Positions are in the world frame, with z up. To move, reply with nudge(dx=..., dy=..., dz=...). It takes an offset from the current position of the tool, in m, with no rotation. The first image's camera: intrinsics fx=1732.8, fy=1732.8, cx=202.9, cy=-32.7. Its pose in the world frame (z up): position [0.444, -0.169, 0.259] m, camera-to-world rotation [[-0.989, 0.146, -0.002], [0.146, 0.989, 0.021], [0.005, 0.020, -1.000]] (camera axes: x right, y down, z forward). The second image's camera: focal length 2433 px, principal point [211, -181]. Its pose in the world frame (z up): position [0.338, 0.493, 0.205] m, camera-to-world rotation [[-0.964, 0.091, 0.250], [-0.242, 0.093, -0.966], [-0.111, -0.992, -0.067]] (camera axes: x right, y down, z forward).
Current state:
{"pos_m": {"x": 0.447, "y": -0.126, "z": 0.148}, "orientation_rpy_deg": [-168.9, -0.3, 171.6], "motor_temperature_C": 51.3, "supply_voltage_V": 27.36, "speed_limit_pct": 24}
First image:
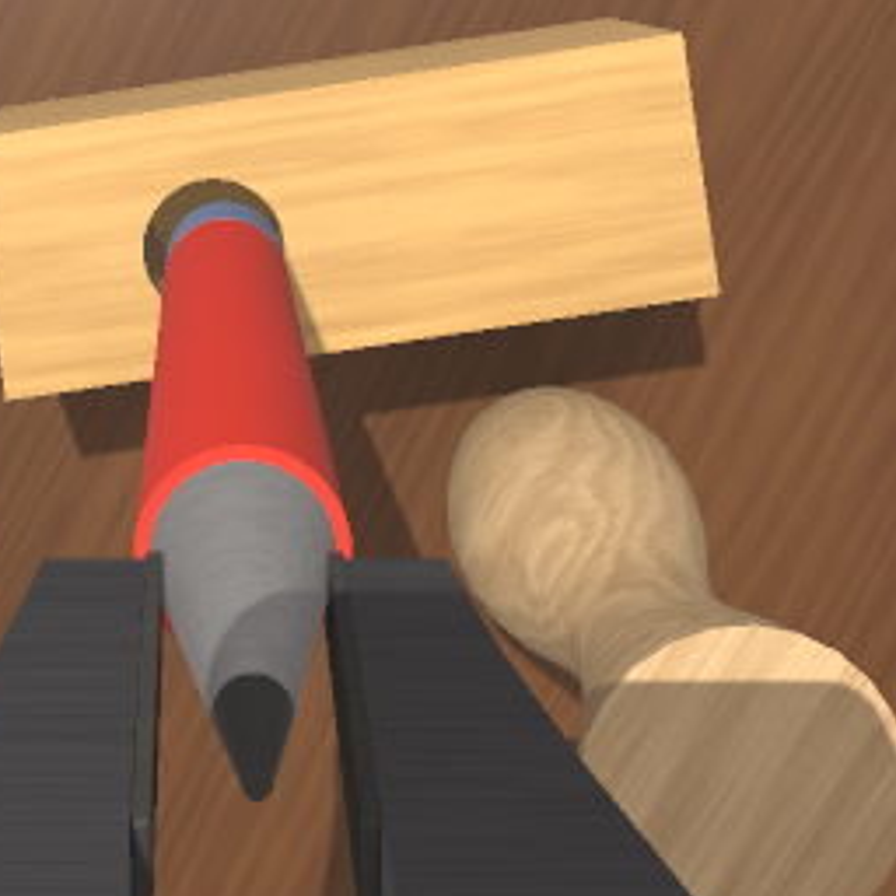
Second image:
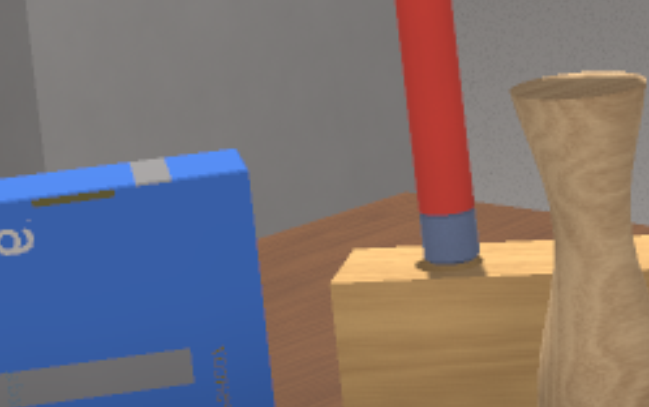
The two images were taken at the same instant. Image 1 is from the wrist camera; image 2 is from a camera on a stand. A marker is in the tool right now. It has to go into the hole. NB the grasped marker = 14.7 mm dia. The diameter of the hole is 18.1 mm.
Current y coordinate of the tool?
-0.126
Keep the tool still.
nudge(dx=0.000, dy=0.000, dz=0.000)
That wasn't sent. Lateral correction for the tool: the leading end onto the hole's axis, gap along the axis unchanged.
nudge(dx=0.001, dy=-0.001, dz=0.000)
